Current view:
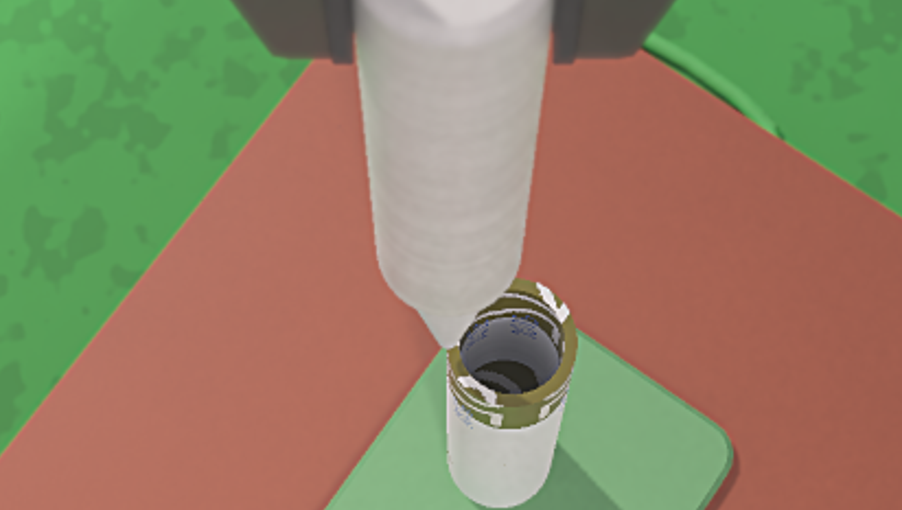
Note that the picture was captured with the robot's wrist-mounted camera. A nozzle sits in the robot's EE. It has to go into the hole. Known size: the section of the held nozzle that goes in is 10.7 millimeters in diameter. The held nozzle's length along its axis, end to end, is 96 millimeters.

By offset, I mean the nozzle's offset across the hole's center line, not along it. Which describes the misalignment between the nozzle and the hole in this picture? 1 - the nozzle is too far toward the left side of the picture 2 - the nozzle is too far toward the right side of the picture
1
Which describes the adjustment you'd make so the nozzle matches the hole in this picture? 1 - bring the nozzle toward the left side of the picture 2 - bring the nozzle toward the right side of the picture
2
